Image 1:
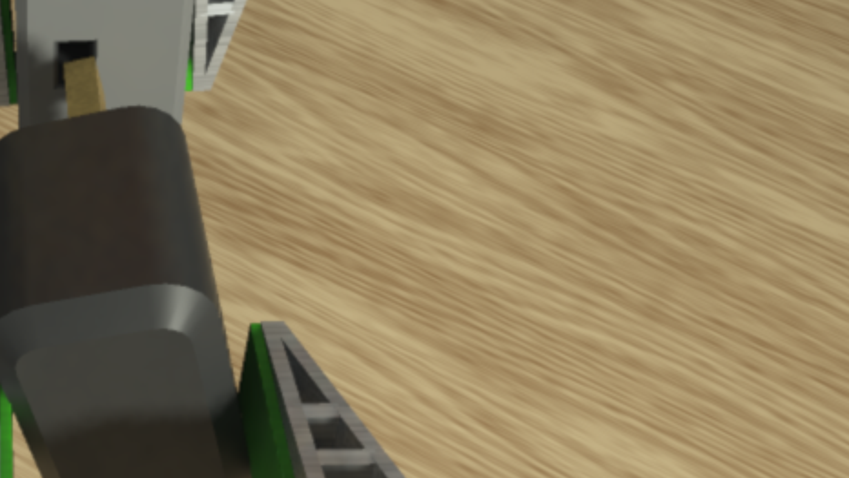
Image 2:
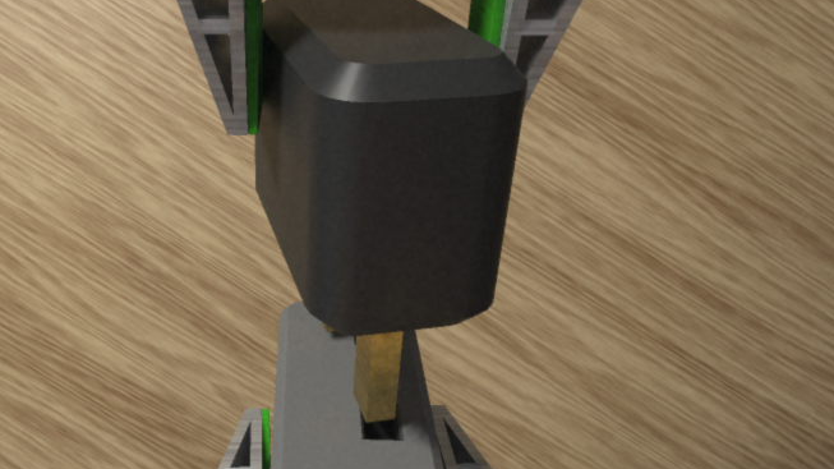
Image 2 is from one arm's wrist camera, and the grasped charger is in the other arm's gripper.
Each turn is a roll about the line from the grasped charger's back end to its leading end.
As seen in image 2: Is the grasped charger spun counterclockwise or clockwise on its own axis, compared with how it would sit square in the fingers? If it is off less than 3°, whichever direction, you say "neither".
Counterclockwise
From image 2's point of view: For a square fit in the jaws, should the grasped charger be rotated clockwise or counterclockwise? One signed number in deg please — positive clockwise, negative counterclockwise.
13
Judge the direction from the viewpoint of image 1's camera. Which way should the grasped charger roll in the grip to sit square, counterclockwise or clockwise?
Clockwise
